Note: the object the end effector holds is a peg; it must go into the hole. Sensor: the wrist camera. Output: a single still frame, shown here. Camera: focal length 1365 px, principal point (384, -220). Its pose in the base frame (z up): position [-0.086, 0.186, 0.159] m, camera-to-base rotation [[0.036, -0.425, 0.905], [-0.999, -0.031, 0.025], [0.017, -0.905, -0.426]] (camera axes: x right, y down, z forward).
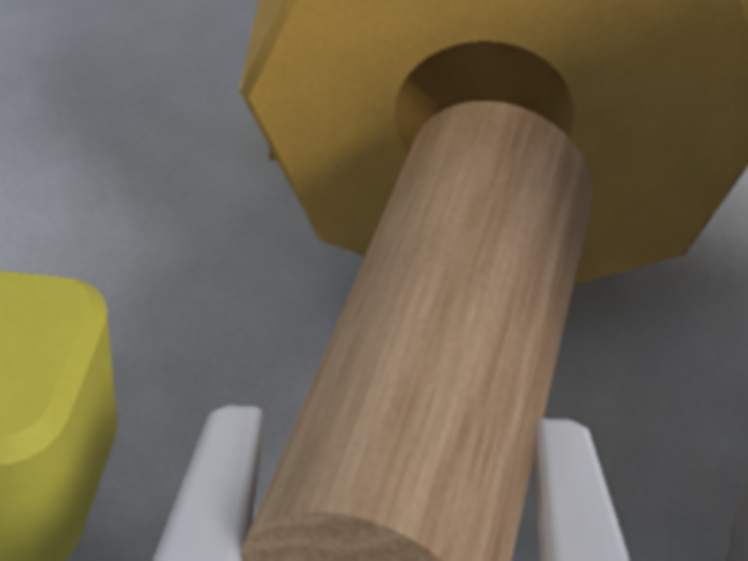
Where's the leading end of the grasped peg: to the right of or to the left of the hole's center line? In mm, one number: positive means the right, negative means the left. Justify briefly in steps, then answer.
Leading end at (499, 179), hole at (483, 114)
Gap along the axis ≈ 9.6 mm
Pushed straight in, it lands at (496, 129)
Its miss has a component of 12.1 px to the right
Scale that way ≈ 7.45 px/mm
Offset = 12.1 / 7.45 = 1.6 mm
Answer: 1.6
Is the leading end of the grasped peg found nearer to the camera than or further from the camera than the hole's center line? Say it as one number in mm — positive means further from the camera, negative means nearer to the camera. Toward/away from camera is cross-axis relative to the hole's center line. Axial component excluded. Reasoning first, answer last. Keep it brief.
Leading end at (499, 179), hole at (483, 114)
Gap along the axis ≈ 9.6 mm
Pushed straight in, it lands at (496, 129)
Its miss has a component of 15.4 px further from the camera
Scale that way ≈ 5.94 px/mm
Offset = 15.4 / 5.94 = 2.6 mm
Answer: 2.6
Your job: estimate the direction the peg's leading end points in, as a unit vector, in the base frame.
[0.97, -0.25, -0.02]
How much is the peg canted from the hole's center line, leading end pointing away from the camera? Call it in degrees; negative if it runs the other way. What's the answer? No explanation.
3
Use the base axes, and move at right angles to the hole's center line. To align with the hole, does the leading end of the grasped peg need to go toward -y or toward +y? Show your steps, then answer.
Move to the right ≈ -1.6 mm, along [0.00, -1.00, 0.09]
Move further from the camera ≈ -2.6 mm, along [0.00, -0.09, -1.00]
y: -1.6 × -1.0 + -2.6 × -0.09 = 1.8 mm
Answer: +y
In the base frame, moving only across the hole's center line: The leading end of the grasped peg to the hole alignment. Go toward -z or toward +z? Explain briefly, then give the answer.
Move to the right ≈ -1.6 mm, along [0.00, -1.00, 0.09]
Move further from the camera ≈ -2.6 mm, along [0.00, -0.09, -1.00]
z: -1.6 × 0.09 + -2.6 × -1.0 = 2.5 mm
Answer: +z
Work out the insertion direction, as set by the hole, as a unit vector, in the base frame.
[1.00, 0.00, 0.00]
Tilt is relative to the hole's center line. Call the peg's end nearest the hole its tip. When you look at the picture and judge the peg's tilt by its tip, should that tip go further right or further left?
The tip should go further left.
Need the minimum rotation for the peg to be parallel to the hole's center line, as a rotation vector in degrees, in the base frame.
[0, -1, 14]
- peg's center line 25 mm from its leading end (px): (453, 321)
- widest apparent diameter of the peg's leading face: 187 px
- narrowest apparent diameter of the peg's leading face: 143 px
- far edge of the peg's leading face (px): (502, 252)
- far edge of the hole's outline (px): (487, 184)
